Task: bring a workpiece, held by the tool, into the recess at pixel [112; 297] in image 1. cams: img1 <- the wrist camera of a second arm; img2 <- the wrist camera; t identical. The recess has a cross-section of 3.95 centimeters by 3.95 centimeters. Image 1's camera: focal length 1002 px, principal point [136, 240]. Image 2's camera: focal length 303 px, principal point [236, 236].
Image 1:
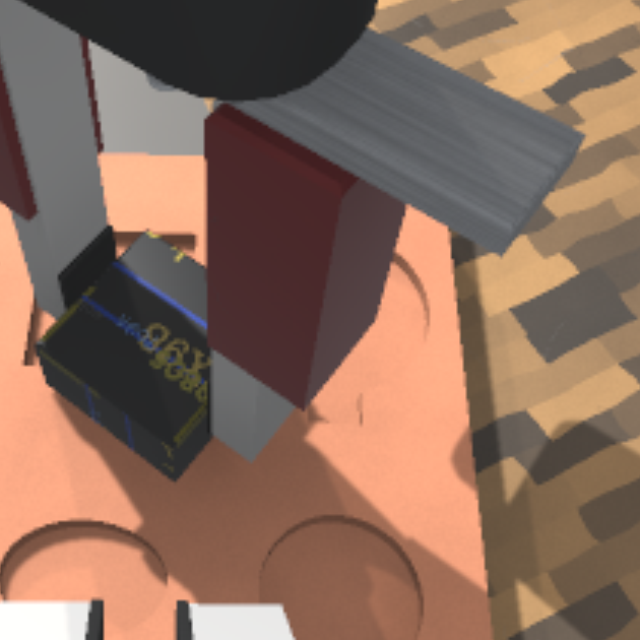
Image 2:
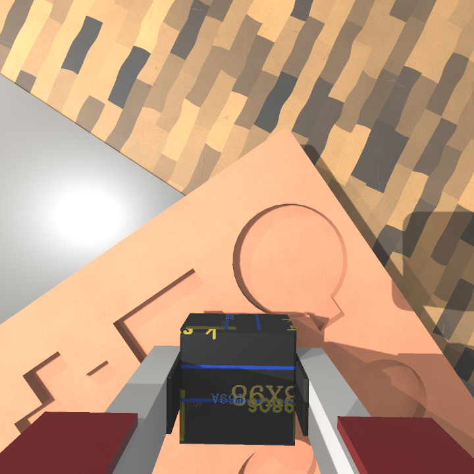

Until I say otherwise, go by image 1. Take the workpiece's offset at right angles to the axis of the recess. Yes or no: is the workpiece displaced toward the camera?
Yes

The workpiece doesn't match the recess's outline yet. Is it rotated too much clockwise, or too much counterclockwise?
It's rotated too much clockwise.

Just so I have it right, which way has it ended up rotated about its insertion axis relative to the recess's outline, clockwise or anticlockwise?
Clockwise

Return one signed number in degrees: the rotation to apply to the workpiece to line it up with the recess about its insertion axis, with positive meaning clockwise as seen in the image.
-35.2

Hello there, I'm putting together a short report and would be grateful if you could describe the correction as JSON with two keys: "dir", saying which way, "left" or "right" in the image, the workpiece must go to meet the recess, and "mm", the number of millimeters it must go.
{"dir": "left", "mm": 9}

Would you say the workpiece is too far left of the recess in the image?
No
